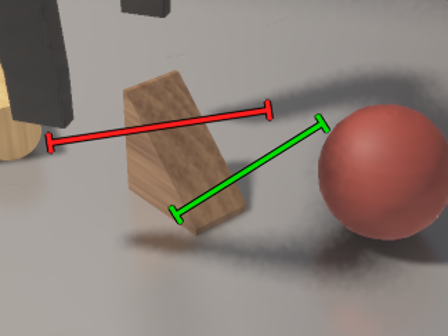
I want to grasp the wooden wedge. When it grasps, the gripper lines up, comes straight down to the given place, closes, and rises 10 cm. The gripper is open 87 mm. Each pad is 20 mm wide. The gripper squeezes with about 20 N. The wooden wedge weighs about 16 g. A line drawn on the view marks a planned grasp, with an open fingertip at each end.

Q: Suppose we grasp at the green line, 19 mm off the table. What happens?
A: A finger catches its edge, and pushes it aside.
